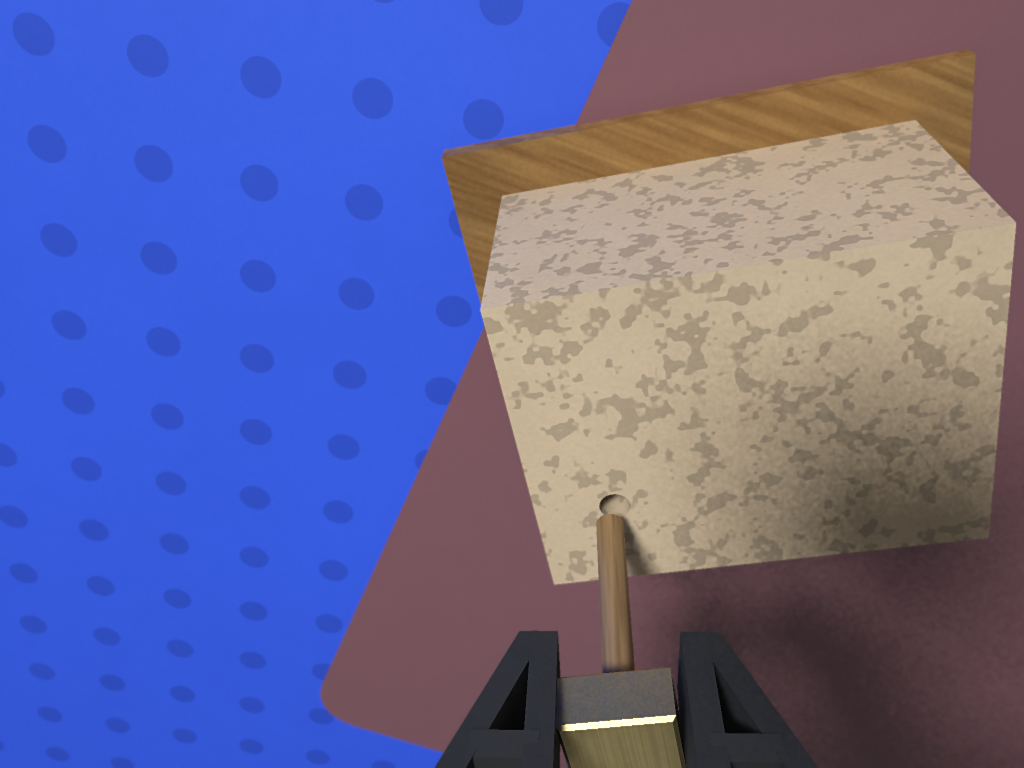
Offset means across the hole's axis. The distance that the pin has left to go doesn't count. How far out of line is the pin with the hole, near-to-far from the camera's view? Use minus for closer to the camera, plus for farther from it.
+1.5 mm
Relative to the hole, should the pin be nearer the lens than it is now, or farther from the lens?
Nearer
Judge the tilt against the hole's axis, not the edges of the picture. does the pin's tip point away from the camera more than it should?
no
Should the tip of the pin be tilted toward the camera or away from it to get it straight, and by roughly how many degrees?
Away from the camera, 3°
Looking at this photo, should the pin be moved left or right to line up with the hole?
It should be moved right.
